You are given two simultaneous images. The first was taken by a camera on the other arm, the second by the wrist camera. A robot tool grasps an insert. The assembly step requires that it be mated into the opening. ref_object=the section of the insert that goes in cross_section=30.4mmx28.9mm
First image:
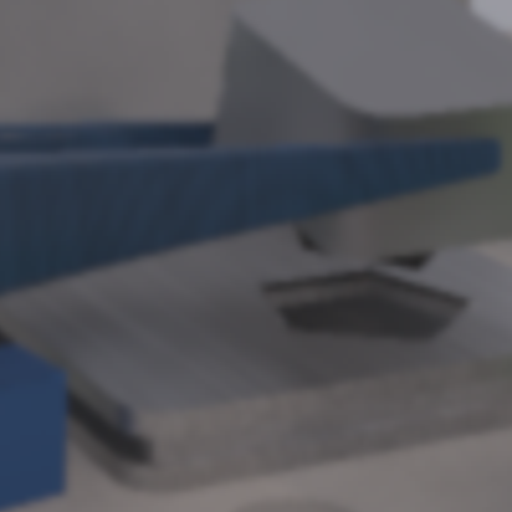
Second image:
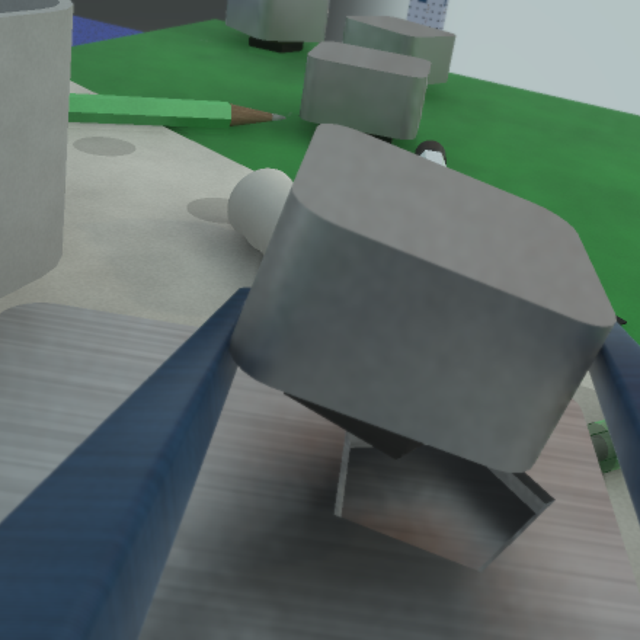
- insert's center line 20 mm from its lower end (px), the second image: [422, 277]
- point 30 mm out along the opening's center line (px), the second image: [479, 297]

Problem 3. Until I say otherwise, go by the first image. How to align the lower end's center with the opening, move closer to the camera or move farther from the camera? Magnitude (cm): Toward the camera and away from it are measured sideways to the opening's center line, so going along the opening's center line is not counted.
1.41 cm closer
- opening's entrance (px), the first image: [364, 304]
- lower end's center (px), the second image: [369, 389]
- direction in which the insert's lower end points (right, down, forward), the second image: [-0.39, 0.86, 0.32]
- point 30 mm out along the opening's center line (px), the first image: [374, 112]

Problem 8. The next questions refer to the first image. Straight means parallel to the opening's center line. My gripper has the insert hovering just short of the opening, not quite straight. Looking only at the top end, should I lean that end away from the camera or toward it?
Away from the camera.

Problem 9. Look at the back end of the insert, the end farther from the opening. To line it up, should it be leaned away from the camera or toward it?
Away
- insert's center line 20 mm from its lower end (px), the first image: [388, 110]
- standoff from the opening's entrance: 0.86 cm

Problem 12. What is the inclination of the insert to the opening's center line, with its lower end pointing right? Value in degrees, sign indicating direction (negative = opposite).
-7

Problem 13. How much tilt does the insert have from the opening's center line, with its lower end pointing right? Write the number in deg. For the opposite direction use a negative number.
-7
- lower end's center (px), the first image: [366, 223]
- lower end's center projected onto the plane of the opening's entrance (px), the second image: [360, 436]
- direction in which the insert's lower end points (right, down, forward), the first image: [-0.11, 0.89, 0.44]
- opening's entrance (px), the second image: [437, 481]
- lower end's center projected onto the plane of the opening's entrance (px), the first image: [364, 275]

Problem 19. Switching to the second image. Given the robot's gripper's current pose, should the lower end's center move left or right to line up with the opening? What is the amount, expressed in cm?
1.26 cm right

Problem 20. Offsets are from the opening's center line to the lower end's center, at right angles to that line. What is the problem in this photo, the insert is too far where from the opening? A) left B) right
A
